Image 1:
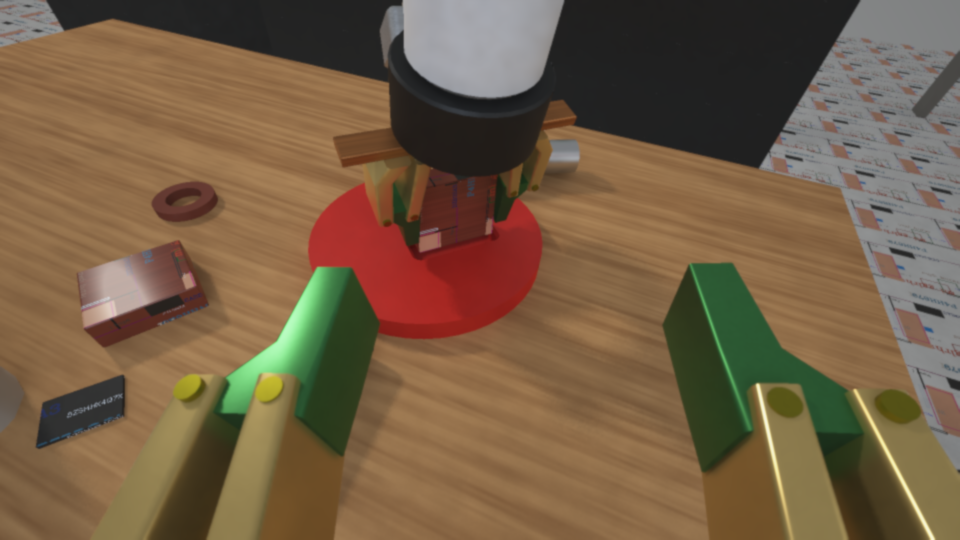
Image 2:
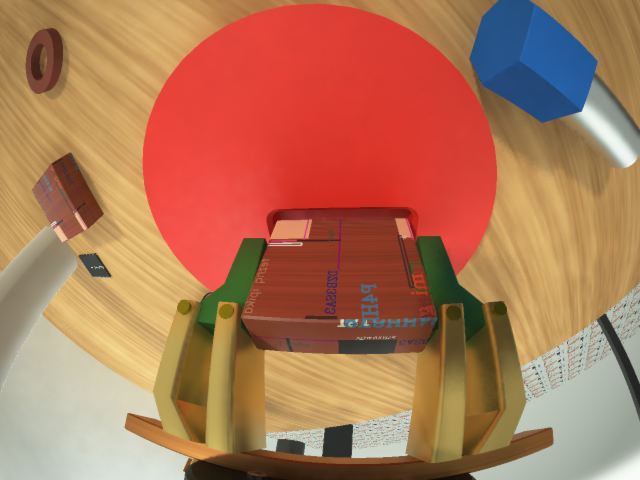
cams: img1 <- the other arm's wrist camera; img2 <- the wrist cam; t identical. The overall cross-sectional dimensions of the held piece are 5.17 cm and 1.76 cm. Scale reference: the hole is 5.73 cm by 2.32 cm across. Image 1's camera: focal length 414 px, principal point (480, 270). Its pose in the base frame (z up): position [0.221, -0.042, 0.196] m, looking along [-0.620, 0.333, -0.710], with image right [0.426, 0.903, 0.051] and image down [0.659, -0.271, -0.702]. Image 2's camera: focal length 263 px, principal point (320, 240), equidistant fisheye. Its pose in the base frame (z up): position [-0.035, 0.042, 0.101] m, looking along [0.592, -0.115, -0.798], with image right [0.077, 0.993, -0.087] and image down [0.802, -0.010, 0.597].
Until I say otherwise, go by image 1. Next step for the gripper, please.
It's lined up and straight, so push it straight in.
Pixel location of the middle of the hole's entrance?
(452, 236)
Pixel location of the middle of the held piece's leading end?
(452, 235)
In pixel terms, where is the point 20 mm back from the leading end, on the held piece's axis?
(452, 210)
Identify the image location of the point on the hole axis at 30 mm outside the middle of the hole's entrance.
(452, 199)
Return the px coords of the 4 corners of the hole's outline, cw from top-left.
(405, 236), (483, 217), (498, 237), (417, 259)
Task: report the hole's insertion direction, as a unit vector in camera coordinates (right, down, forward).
[-0.05, 0.70, 0.71]
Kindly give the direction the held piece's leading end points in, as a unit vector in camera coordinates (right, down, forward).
[-0.05, 0.70, 0.71]
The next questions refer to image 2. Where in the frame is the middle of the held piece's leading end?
(342, 236)
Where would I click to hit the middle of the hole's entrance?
(342, 236)
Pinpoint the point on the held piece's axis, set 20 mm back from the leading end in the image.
(341, 270)
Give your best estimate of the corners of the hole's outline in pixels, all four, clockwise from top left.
(269, 213), (414, 211), (407, 257), (279, 258)
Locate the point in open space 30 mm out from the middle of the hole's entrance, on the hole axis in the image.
(340, 291)
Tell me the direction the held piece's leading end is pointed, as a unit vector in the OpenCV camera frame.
[0.09, -0.60, 0.80]
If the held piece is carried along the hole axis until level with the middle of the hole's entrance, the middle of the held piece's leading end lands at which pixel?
(342, 235)
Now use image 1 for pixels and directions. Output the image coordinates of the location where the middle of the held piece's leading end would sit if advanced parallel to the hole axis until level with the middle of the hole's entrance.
(452, 236)
